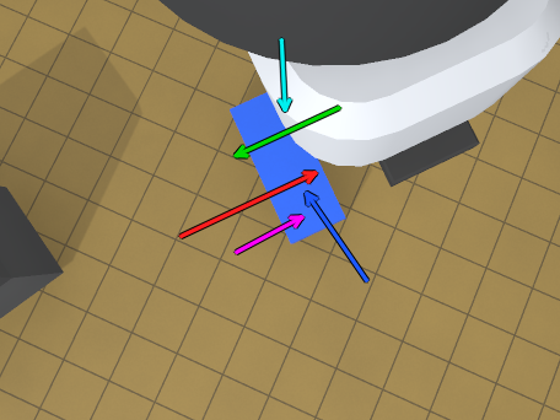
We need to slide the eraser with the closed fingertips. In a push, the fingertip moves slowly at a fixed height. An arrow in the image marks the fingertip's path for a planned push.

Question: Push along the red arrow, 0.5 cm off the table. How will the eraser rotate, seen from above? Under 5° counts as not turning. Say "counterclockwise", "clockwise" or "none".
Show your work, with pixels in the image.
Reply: The push goes from (181, 236) to (315, 173).
In the image, it goes mostly right.
The center of mass is at (288, 164).
The push's line passes below the center of mass.
Pushing right, below the center of mass, turns it counterclockwise.
Answer: counterclockwise
